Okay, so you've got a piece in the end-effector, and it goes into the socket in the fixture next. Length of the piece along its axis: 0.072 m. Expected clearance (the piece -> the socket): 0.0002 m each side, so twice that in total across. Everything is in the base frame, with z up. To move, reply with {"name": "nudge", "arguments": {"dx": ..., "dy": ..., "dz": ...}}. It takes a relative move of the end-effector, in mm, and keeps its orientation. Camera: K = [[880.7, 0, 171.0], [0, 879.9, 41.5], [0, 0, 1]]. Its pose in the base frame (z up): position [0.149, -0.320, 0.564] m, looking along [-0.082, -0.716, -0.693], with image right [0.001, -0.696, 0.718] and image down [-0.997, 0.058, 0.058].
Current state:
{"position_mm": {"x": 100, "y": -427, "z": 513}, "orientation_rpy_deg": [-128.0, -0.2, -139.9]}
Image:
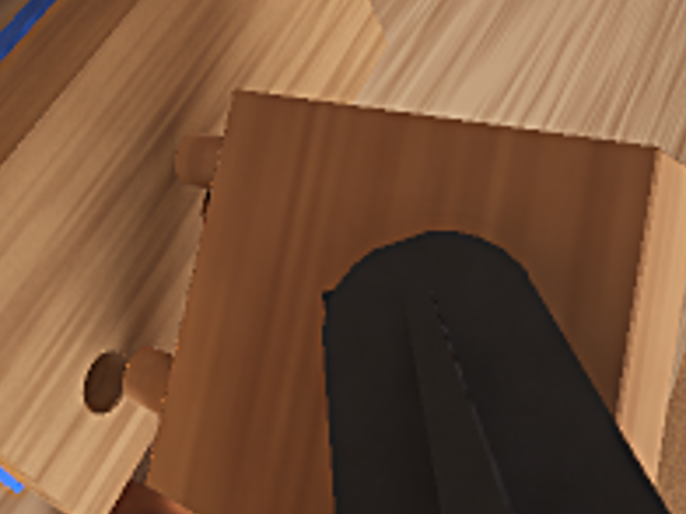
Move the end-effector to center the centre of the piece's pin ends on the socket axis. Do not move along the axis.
{"name": "nudge", "arguments": {"dx": -5, "dy": -2, "dz": 0}}
